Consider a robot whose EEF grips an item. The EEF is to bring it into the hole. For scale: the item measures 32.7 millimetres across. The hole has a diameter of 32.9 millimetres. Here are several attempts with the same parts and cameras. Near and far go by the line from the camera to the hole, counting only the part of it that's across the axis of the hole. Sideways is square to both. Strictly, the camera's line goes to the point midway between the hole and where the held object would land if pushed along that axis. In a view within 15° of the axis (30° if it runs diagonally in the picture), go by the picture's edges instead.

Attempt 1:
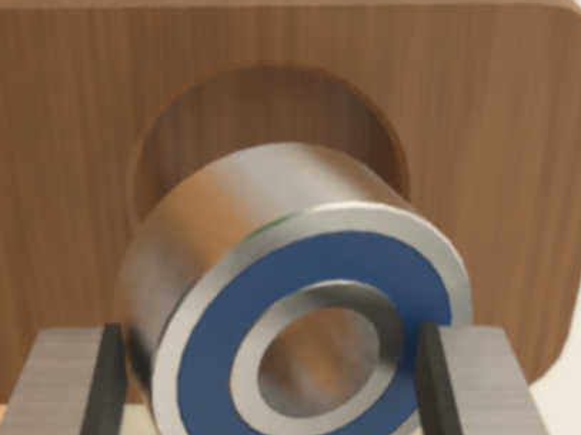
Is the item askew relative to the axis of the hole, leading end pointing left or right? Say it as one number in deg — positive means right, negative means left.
-20.7
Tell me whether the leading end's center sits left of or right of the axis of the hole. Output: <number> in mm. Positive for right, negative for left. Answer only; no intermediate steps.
0.0
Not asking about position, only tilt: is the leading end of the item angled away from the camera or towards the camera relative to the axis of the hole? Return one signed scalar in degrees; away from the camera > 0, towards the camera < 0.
0.4

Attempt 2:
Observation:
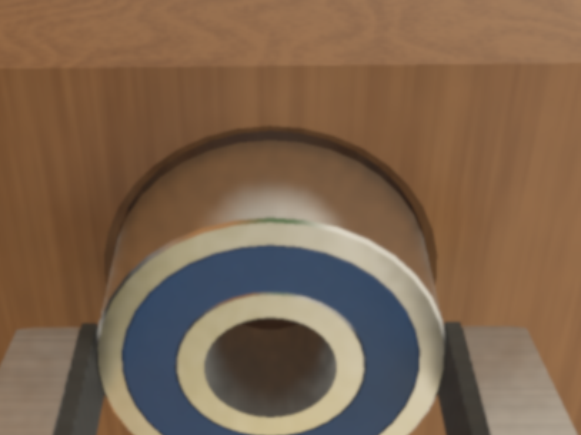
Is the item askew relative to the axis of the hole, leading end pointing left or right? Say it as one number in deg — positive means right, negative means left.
0.0
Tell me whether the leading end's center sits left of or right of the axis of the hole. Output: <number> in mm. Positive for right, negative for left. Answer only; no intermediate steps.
0.0
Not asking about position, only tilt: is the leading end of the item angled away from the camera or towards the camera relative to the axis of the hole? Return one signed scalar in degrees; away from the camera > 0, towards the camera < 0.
0.0

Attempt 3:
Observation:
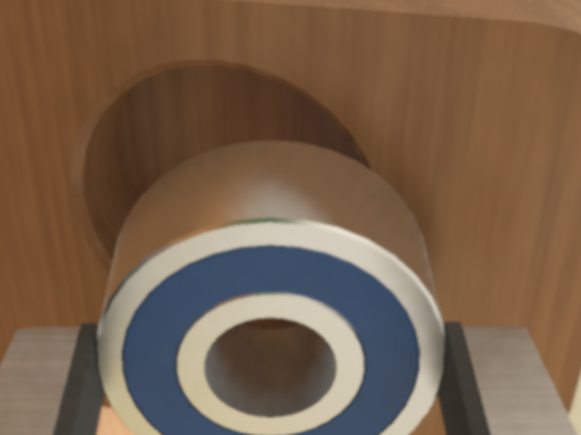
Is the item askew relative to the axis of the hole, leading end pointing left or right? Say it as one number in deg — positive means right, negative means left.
-12.4
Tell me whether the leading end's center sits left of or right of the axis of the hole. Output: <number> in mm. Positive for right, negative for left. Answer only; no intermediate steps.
7.5

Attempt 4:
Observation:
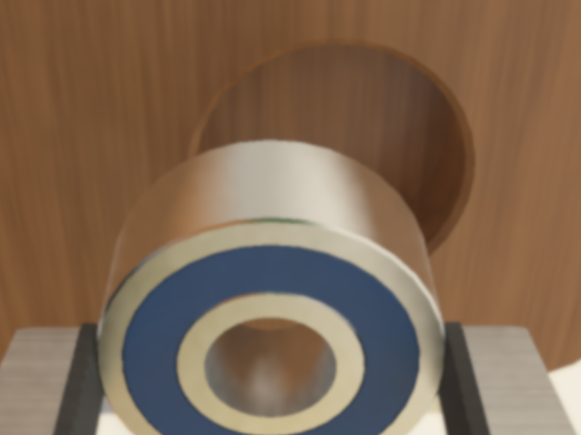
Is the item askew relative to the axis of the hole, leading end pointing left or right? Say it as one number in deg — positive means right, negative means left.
0.0
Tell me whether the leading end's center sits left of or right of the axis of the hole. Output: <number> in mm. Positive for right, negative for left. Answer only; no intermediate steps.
-7.3
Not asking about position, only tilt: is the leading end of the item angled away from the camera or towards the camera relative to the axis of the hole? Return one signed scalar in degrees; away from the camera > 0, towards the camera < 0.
0.1
